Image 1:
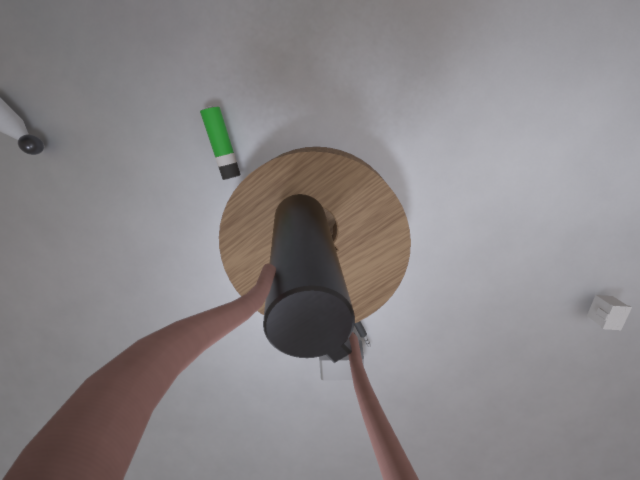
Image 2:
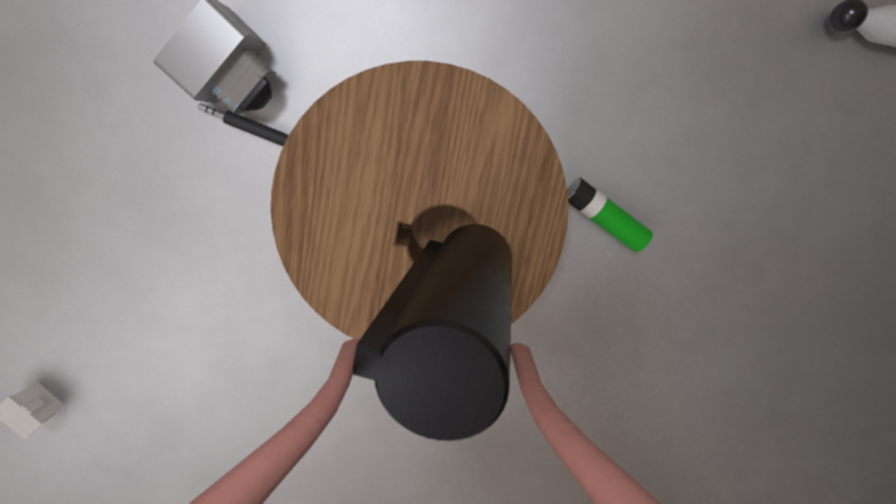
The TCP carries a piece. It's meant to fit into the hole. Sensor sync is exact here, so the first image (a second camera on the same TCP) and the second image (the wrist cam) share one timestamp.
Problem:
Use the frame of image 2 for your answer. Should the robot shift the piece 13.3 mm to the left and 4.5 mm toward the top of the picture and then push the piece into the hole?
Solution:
Not yet. Tilt the piece's tail end 9° to the right, pivoting on its tip. Then make that move, and guide it straight in.
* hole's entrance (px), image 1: [312, 229]
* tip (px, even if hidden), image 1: [300, 217]
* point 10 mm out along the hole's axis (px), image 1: [311, 234]
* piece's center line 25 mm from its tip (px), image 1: [301, 234]
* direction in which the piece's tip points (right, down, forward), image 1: [-0.09, -0.43, 0.90]
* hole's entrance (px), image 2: [444, 242]
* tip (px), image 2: [475, 259]
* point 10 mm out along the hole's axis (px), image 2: [445, 248]
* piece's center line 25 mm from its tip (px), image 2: [470, 277]
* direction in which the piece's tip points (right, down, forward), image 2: [0.14, -0.27, 0.95]
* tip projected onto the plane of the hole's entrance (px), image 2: [473, 252]
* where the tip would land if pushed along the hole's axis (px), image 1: [301, 212]

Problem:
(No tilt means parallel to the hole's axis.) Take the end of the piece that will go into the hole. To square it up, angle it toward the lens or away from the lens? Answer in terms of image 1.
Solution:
Away from the lens

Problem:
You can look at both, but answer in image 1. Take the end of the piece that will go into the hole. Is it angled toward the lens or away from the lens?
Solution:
Toward the lens
